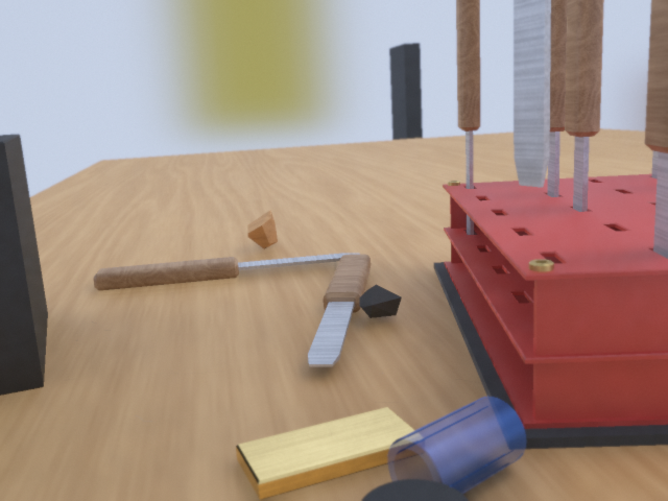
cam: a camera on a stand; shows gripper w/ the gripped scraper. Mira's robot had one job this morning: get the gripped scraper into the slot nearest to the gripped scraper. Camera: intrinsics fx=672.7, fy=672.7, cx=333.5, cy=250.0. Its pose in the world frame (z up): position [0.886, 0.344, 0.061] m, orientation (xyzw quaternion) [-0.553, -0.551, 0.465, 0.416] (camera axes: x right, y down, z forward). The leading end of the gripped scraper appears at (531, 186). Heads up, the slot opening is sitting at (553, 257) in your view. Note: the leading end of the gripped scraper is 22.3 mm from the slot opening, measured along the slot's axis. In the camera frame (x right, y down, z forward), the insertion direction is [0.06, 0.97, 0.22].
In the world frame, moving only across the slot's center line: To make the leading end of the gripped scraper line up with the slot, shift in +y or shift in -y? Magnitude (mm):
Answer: +y, 8 mm
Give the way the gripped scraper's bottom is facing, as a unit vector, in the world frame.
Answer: [0.03, 0.00, -1.00]
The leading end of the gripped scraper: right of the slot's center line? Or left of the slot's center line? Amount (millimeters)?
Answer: left, 6 mm
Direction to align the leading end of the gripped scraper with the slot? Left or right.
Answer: right
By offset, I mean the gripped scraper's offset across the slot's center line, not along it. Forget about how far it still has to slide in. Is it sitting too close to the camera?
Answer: Yes
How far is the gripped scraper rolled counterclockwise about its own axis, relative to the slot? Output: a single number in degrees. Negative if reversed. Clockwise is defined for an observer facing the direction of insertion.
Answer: 29
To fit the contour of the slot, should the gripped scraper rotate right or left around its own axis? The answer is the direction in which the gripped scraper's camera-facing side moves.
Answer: left
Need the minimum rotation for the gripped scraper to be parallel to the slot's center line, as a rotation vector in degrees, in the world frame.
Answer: [0, 1, 0]
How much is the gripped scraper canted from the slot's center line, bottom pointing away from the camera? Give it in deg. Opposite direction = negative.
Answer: -1
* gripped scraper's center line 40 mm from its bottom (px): (531, 34)
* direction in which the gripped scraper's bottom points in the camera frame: [0.05, 0.98, 0.19]
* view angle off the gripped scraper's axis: 84°
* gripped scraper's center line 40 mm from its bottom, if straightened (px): (532, 34)
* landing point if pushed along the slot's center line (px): (530, 264)
